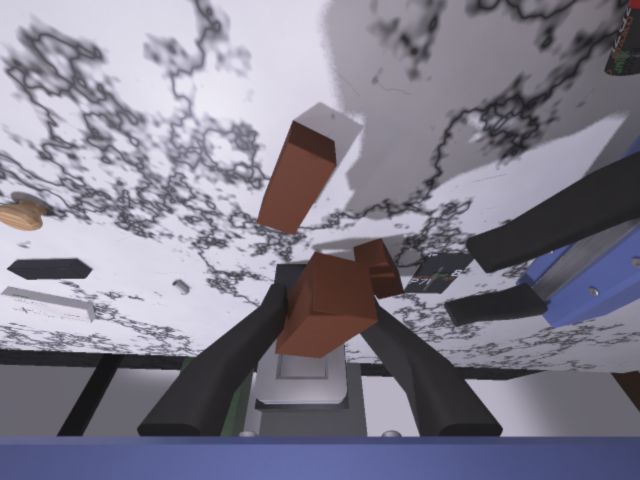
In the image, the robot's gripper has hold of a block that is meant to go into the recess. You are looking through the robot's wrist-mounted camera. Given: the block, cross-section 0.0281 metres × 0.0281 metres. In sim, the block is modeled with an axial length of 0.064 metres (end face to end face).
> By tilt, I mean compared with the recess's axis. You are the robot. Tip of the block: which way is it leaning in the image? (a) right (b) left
b
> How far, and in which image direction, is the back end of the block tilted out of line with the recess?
21° to the right
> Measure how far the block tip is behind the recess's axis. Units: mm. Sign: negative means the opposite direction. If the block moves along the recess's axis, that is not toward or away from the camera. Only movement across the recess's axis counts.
2.8
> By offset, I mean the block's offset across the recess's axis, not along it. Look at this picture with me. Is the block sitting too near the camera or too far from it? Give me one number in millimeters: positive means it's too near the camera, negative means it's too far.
-2.8 mm
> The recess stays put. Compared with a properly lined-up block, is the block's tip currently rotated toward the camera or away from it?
The tip is rotated 6° away from the camera.
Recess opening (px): (303, 350)
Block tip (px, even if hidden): (299, 331)
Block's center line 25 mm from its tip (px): (313, 317)
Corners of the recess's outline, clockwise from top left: (283, 328), (324, 328), (325, 376), (278, 376)
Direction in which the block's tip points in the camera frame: [-0.37, 0.61, 0.70]
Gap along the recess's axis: 31.8 mm
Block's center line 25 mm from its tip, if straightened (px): (296, 315)
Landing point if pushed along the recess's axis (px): (302, 347)
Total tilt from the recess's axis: 22°
